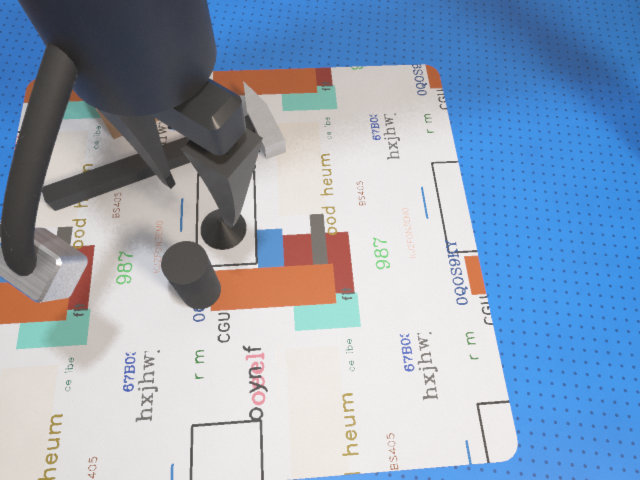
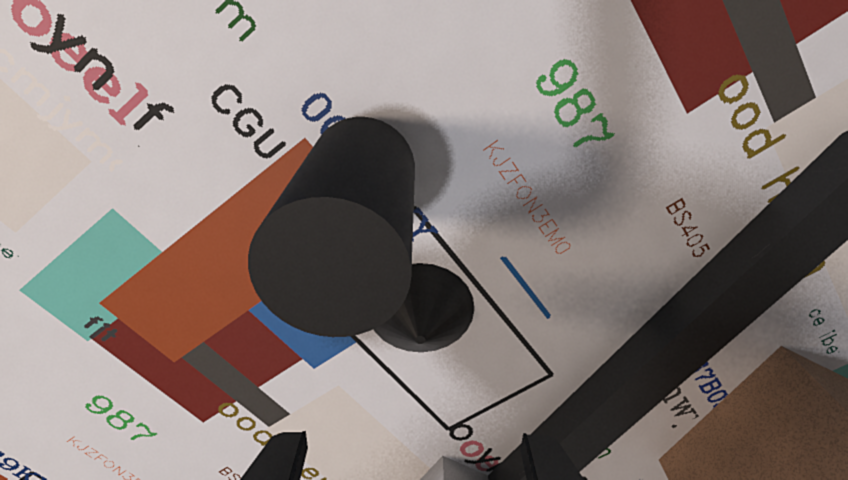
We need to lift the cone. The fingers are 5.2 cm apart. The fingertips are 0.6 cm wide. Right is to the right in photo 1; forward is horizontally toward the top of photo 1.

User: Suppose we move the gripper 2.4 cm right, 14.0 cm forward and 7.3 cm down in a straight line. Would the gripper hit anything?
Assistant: Yes
